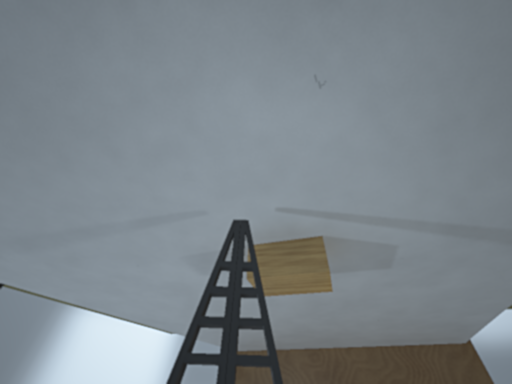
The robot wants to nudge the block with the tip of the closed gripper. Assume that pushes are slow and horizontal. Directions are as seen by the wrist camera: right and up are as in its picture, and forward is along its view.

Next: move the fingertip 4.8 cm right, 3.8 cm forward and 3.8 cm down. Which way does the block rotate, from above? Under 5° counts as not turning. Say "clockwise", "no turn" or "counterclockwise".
clockwise
